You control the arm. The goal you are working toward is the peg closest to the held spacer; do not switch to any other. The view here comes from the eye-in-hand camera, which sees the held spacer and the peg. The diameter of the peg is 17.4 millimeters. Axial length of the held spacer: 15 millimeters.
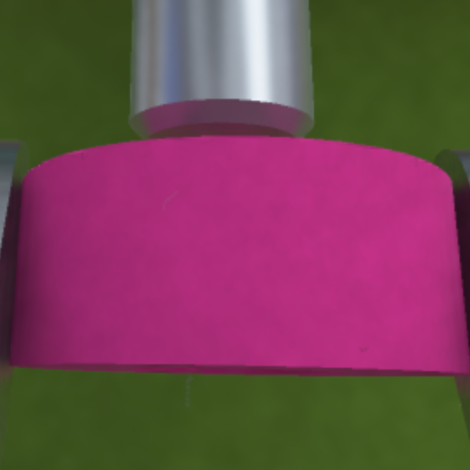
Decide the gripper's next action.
Move the held spacer 1 mm left and 2 mm to the far side. Then slide it straight on.
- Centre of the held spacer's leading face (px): (232, 188)
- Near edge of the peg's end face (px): (220, 122)
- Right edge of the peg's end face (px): (296, 142)
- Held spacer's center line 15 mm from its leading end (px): (235, 366)
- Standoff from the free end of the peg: 5 mm
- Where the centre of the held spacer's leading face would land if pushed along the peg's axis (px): (231, 136)
